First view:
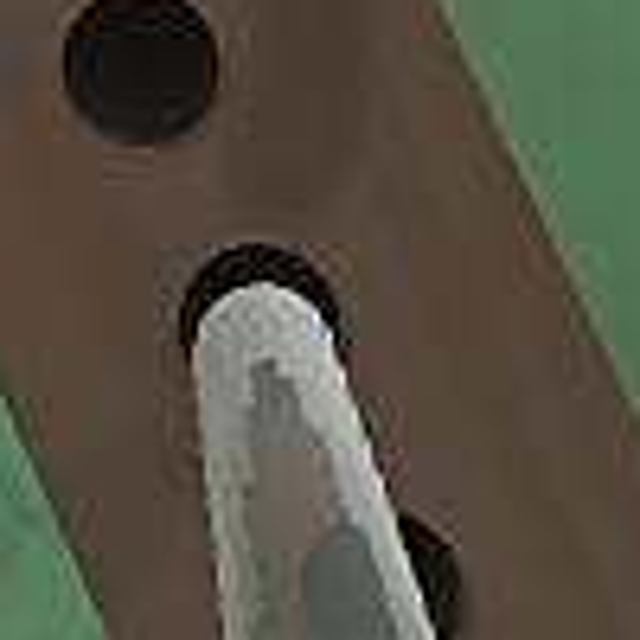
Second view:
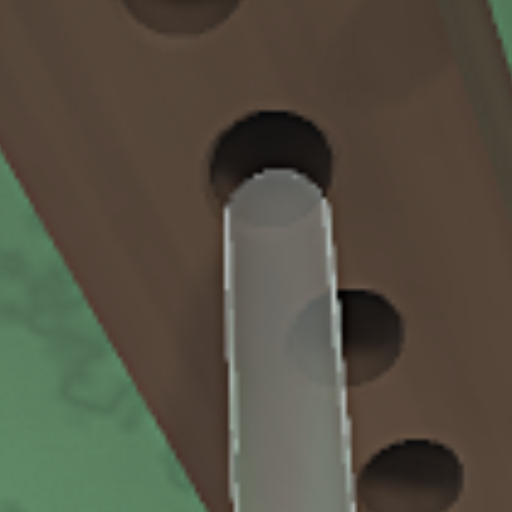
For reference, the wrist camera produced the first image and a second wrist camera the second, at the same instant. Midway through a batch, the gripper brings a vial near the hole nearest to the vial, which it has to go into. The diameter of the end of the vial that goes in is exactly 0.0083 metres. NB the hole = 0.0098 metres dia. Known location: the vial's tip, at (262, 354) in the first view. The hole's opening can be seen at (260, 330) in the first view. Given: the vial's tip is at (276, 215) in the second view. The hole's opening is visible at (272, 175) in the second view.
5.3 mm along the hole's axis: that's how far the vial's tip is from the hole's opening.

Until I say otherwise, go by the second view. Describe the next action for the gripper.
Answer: It's lined up and straight, so slide it straight in.
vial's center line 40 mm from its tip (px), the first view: (319, 602)
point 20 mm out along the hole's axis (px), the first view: (283, 425)
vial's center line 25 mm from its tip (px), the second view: (289, 428)
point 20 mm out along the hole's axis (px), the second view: (280, 336)
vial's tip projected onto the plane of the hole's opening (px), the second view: (274, 175)
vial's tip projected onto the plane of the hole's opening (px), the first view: (257, 331)
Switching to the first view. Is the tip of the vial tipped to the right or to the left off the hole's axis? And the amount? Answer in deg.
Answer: 0°
